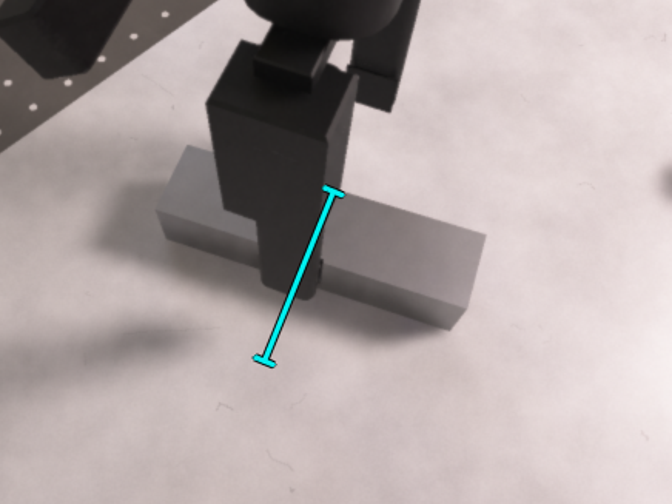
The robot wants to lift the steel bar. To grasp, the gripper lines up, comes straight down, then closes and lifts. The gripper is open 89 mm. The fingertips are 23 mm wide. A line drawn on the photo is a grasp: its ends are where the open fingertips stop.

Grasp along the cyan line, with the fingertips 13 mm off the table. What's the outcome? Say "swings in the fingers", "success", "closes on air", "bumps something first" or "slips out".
success
